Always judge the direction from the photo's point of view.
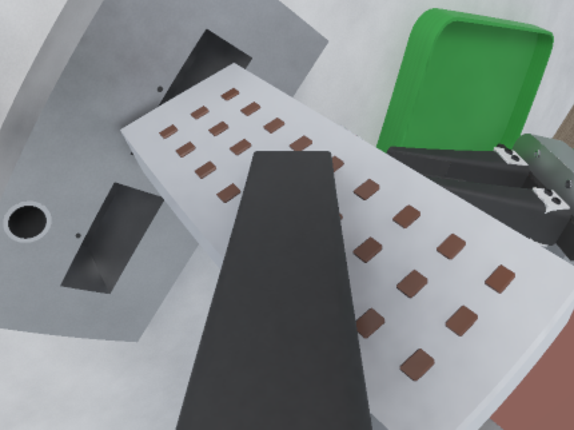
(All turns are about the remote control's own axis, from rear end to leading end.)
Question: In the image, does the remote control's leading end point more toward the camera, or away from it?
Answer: Away
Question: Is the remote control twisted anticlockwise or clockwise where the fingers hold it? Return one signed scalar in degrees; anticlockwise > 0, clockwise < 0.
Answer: +12
